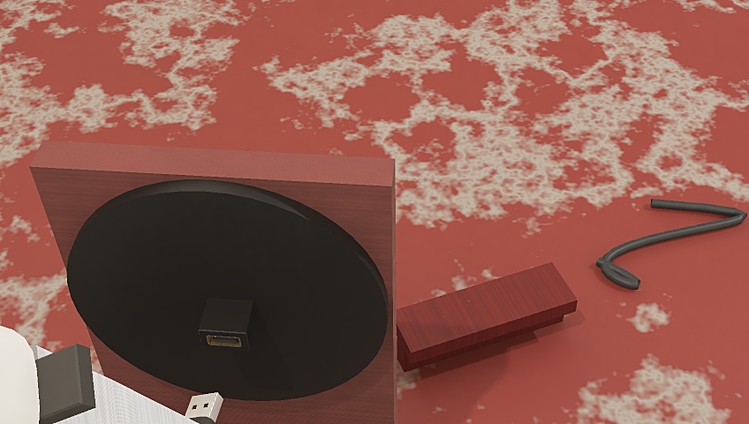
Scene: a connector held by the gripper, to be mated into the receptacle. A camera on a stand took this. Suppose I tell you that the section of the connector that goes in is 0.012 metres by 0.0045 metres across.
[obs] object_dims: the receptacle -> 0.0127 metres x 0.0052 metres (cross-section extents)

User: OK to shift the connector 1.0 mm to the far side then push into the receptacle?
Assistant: Not yet. Swing the connector's rear end 5 deg right, pivoting on its tip. Turn it 25 deg clockwise, as seen from its rear end. Then make that move, and push it straight in.
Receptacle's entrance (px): [223, 341]
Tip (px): [207, 397]
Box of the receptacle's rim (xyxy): [207, 336, 240, 346]
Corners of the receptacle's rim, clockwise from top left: [207, 336], [238, 338], [240, 346], [209, 344]
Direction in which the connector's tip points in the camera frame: [0.18, -0.69, 0.70]
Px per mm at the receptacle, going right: 2.5
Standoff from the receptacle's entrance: 27.6 mm
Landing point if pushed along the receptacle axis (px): [223, 339]
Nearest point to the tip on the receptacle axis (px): [208, 399]
